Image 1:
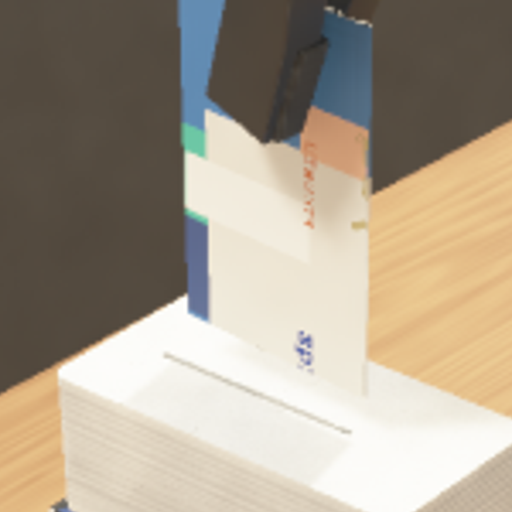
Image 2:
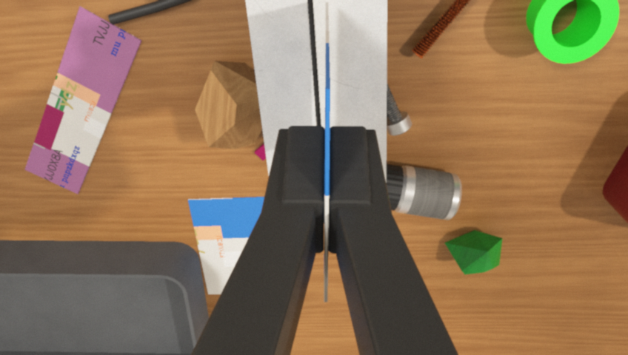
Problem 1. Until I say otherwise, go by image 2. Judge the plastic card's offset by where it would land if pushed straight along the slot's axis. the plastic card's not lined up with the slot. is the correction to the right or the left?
to the left
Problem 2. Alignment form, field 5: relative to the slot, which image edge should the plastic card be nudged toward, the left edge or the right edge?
Left edge
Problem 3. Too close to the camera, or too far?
Too far.
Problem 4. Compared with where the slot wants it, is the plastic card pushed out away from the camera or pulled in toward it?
Pushed out
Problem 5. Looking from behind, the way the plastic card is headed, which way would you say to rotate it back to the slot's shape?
Counterclockwise.
